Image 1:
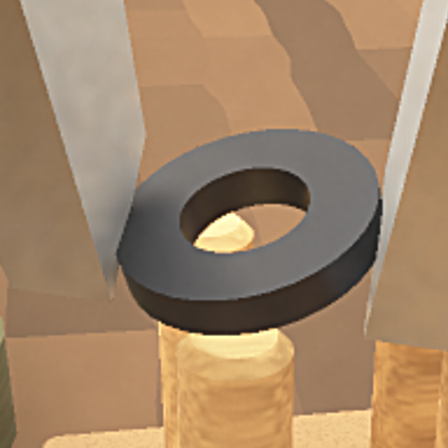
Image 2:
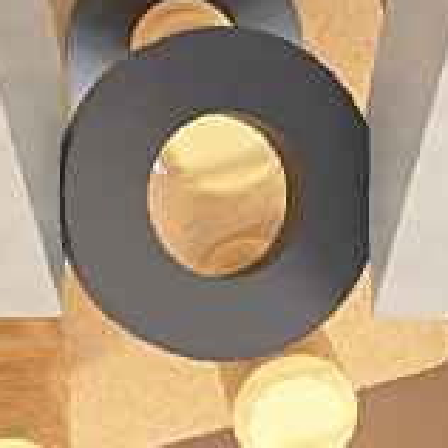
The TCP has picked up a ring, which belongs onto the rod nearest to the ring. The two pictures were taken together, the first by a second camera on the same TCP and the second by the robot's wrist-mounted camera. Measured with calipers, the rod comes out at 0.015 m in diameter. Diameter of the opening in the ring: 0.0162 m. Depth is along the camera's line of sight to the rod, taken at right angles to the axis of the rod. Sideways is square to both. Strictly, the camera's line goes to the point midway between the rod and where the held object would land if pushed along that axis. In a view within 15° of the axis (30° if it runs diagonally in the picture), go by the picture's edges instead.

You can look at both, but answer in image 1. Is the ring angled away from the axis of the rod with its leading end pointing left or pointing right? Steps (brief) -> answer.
Leading end at (254, 245)
10 mm back along its center line: (235, 178)
If it were straight, that would be at (254, 167)
The difference has a component of 18.7 px left
At about 8.49 px/mm, that's 18.7 / 8.49 = 2.2 mm
Its rear end leans asin(2.2 / 10) = 13° that way, so its leading end points right
Final answer: right

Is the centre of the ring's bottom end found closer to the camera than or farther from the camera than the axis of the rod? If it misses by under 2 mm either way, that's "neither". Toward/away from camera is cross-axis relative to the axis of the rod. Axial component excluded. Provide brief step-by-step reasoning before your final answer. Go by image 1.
Image 1: leading end at (254, 245), rod at (234, 336)
Image 2: leading end at (211, 195), rod at (222, 134)
Let g be the gap along the axis, d the offset away from image 1's camera, and s the offset to the right in image 1
s ≈ 2.6 mm
In image 1 it looks 11.1 mm out along the axis: 0.87 g + 0.49 d = 11.1
In image 2 it looks 5.1 mm out along the axis: 0.25 g + 0.92 d - 0.29 s = 5.1
Solving: g = 10.8 mm, d = 3.4 mm
Final answer: farther

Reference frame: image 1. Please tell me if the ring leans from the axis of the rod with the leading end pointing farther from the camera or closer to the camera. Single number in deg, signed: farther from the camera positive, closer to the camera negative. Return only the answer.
+13
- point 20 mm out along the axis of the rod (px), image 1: (232, 185)
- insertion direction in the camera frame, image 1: [-0.01, 0.86, 0.51]
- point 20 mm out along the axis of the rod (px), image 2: (244, 183)
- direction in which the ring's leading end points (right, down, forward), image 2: [-0.31, -0.13, 0.94]
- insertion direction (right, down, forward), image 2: [-0.13, -0.38, 0.91]
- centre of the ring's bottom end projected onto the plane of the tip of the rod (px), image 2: (201, 168)
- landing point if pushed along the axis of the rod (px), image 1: (255, 322)

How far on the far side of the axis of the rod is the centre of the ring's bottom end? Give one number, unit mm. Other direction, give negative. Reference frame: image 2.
+2.7

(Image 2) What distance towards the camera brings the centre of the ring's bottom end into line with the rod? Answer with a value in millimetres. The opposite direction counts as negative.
+2.7
